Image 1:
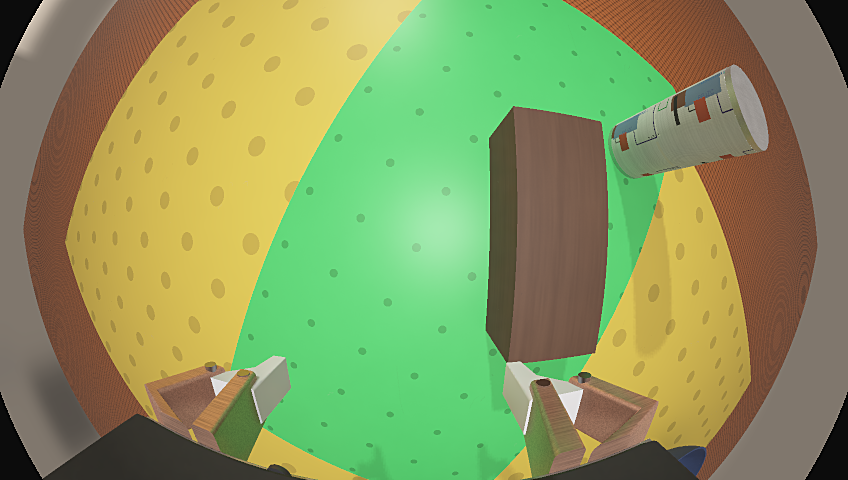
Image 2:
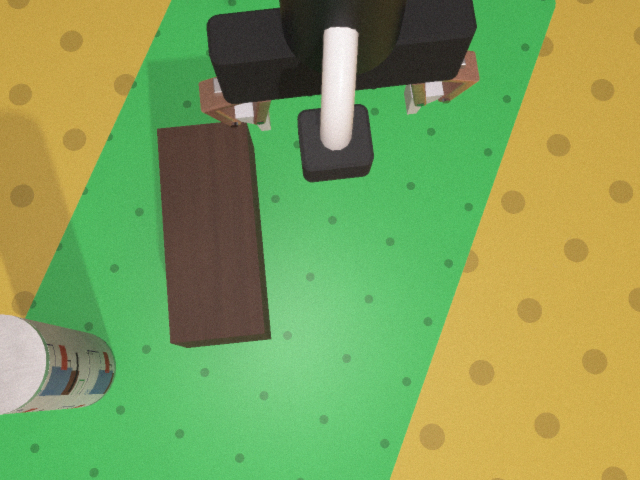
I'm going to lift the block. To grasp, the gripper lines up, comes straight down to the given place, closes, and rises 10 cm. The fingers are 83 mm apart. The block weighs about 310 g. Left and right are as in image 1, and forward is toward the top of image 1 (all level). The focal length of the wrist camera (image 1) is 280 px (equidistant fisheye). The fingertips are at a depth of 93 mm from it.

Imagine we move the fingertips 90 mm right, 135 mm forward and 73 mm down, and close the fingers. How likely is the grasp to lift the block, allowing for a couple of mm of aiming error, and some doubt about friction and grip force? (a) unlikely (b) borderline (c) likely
a

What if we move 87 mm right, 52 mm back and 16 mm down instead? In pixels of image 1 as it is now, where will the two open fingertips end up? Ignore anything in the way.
(492, 446) and (623, 415)

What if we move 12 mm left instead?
(262, 369) and (472, 382)
